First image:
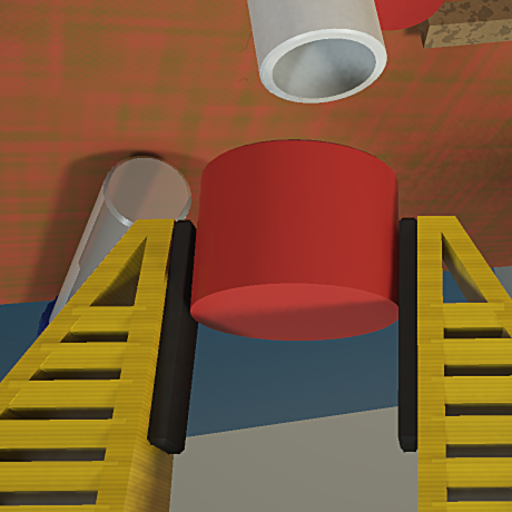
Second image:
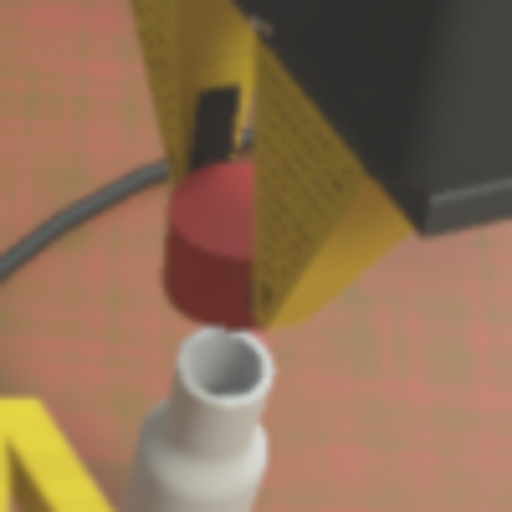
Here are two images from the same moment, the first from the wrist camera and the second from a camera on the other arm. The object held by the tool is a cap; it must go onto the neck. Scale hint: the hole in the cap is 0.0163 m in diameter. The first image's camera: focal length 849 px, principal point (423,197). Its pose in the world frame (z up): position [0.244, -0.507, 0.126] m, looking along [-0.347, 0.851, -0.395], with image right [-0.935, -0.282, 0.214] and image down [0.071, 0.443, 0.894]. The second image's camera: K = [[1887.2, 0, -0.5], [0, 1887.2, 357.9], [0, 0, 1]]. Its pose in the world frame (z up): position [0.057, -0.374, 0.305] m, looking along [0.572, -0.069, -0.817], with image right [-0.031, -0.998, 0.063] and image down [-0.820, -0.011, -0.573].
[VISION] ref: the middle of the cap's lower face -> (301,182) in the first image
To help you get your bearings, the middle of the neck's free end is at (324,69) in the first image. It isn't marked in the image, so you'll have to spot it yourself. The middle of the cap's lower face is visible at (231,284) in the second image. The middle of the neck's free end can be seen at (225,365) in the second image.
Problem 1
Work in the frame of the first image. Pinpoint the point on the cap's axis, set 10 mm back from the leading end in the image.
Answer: (298,271)

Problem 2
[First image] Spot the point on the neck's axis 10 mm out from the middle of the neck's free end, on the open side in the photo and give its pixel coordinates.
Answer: (339,145)

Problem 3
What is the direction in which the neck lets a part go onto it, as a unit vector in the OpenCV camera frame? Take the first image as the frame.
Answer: [-0.21, -0.89, 0.39]

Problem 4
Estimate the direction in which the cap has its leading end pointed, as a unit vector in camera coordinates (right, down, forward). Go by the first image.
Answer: [-0.03, -0.92, 0.40]

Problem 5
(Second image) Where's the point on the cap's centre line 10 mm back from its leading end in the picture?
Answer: (237,233)

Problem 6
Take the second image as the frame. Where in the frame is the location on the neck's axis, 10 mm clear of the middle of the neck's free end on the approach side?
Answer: (236,326)

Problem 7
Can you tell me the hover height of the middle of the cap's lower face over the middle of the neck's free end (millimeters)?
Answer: 13.9 mm

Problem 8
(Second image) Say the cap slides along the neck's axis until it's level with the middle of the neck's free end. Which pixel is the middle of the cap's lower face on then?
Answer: (217,339)

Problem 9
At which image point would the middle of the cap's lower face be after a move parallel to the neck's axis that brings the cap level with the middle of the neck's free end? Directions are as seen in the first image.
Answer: (281,74)

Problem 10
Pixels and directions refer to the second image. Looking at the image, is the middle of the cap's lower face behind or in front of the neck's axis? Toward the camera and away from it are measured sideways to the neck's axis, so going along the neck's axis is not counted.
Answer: Behind

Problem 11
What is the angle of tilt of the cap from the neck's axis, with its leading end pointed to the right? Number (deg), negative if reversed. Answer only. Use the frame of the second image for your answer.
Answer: +6

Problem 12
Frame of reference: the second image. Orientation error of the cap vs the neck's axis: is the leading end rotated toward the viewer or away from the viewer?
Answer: Toward

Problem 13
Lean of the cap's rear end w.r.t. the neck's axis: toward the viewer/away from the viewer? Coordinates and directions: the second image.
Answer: Away

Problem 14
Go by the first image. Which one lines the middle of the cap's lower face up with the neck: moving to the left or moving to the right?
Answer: Right
